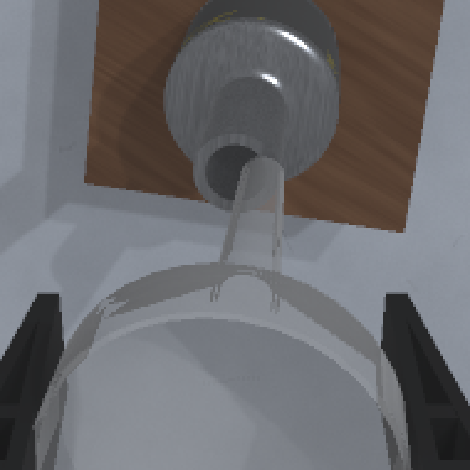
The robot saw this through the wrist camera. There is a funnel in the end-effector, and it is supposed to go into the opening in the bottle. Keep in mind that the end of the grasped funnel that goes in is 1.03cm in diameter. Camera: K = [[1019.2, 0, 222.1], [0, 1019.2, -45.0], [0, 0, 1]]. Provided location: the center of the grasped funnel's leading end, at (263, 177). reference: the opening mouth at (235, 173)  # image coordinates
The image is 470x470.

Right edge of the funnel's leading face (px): (284, 181)
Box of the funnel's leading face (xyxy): [241, 157, 285, 197]
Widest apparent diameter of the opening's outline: 62 px
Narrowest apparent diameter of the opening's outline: 56 px
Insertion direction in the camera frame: [0.11, -0.24, 0.96]
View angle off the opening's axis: 27°
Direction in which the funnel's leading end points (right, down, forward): [0.11, -0.24, 0.96]
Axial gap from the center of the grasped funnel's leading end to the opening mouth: 1.1 mm
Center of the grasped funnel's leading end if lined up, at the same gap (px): (235, 176)
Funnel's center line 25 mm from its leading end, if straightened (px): (251, 246)
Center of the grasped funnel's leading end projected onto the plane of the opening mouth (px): (263, 174)
